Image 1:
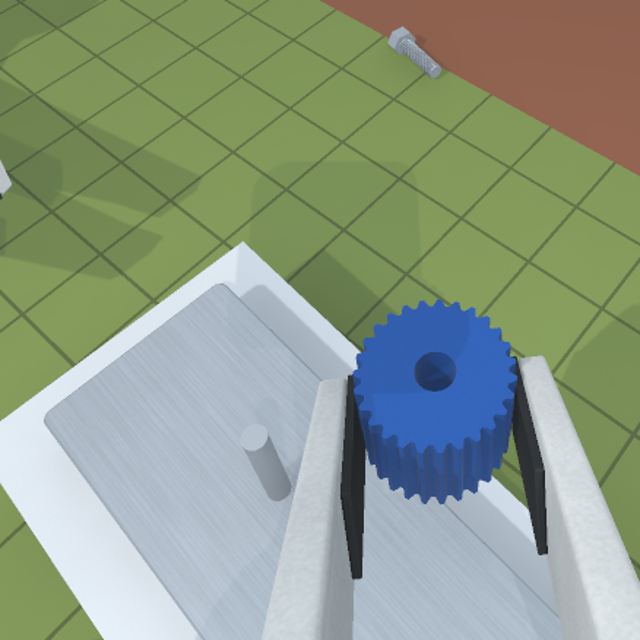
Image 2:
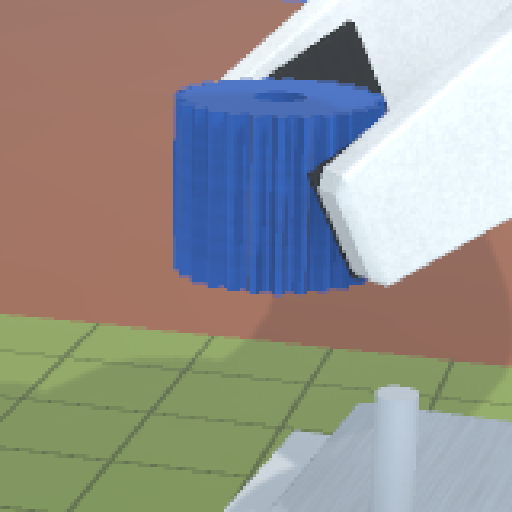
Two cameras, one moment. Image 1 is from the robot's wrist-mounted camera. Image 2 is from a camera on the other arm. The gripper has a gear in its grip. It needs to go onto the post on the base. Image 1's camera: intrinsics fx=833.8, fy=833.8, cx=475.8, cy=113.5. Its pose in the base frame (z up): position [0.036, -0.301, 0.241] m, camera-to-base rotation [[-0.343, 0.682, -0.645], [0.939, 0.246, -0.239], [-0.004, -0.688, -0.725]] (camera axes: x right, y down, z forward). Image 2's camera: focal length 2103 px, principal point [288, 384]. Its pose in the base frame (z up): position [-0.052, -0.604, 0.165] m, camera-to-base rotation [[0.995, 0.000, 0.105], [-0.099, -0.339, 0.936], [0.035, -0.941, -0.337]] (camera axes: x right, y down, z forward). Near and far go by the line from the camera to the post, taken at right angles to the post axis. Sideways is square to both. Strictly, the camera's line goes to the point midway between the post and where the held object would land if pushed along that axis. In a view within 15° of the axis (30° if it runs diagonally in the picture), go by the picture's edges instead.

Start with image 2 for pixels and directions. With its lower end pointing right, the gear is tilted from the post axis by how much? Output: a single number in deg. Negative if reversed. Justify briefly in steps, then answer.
Lower end at [276, 266]
20 mm back along its center line: [279, 121]
If it were straight, that would be at [281, 122]
The difference has a component of 2.0 px left
At about 7.52 px/mm, that's 2.0 / 7.52 = 0.3 mm
Its back end leans asin(0.3 / 20) = 1° that way, so its lower end points right
So: +1

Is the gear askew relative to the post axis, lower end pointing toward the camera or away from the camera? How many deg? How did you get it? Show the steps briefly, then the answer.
If it were straight, the gear would be seen about 73° from end-on
It's seen about 75° from end-on
Its back end leans 75 - 73 = 2° away from the camera, so its lower end points toward the camera
So: Toward, 2°

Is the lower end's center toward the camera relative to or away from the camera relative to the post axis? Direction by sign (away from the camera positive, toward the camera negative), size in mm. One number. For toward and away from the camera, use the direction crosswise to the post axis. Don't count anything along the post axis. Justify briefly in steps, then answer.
Image 2: lower end at [276, 266], post at [397, 393]
Image 1: lower end at [437, 427], post at [254, 437]
Let g be the gap along the axis, d the offset away from image 2's camera, and s the offset to the right in image 2
s ≈ -16.4 mm
In image 2 it looks 16.3 mm out along the axis: 0.94 g + 0.34 d + 0.01 s = 16.3
In image 1 it looks -16.0 mm out along the axis: 0.44 g - 0.79 d - 0.43 s = -16.0
Solving: g = 5.8 mm, d = 32.4 mm
So: +32.4
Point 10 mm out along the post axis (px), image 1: [243, 415]
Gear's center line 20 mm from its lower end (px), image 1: [435, 380]
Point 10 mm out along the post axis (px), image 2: [402, 315]
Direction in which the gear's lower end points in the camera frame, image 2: [-0.02, 0.95, 0.32]
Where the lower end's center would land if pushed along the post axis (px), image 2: [274, 307]
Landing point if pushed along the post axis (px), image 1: [438, 440]
